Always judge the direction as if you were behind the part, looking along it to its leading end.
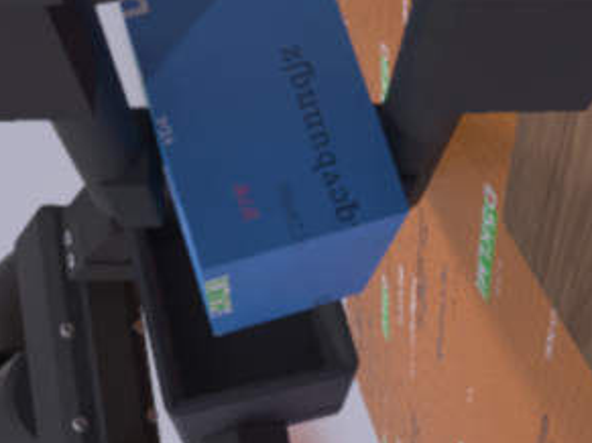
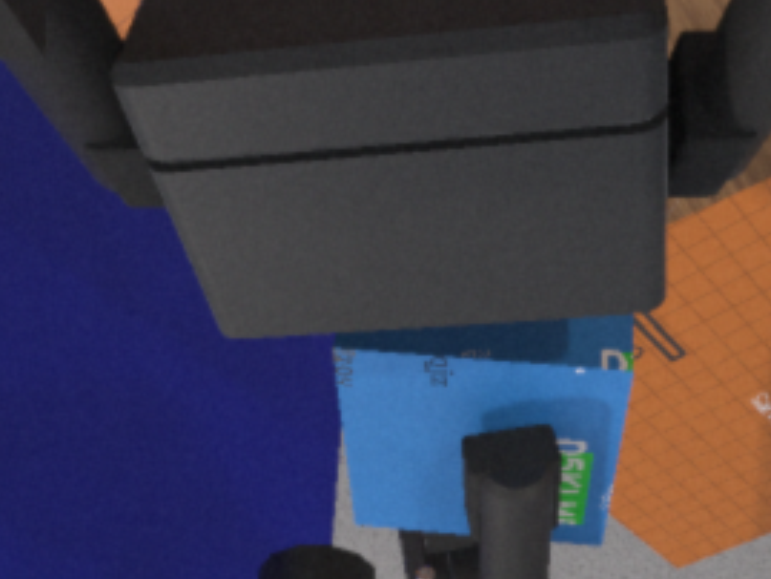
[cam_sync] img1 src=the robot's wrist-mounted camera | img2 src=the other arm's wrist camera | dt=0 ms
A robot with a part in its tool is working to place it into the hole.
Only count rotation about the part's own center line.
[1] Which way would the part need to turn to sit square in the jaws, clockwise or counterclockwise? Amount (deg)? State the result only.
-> 16° clockwise

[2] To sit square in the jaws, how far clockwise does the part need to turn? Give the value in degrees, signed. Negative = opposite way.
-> 16
